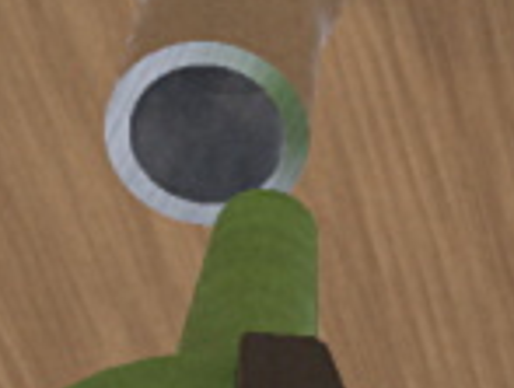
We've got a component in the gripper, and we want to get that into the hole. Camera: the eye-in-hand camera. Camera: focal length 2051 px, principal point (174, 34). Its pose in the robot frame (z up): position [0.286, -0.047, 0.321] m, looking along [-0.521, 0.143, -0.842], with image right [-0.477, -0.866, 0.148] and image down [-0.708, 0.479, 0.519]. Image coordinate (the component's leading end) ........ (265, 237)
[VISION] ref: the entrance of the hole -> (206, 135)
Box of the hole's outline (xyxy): [128, 64, 285, 203]
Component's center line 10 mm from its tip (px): (259, 282)
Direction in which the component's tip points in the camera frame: [0.10, -0.33, 0.94]
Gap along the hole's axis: 1.10 cm
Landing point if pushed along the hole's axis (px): (273, 183)
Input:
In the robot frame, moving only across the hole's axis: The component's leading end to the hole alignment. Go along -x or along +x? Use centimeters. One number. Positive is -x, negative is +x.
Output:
-0.76
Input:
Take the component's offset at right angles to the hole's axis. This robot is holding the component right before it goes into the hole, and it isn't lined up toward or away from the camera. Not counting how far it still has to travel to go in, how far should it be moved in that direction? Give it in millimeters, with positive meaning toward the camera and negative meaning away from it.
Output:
+4.1 mm
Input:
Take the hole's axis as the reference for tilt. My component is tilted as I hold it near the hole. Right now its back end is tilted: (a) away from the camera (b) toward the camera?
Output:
b
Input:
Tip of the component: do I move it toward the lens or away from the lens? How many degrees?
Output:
Toward the lens, 5.4°
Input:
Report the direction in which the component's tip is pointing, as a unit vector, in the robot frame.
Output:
[-0.31, -0.11, -0.95]
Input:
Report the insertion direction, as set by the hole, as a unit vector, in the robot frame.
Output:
[-0.23, -0.17, -0.96]
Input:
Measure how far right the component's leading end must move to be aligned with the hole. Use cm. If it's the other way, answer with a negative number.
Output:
-0.77
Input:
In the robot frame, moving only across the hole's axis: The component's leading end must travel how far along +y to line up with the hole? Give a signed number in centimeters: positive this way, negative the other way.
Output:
0.34
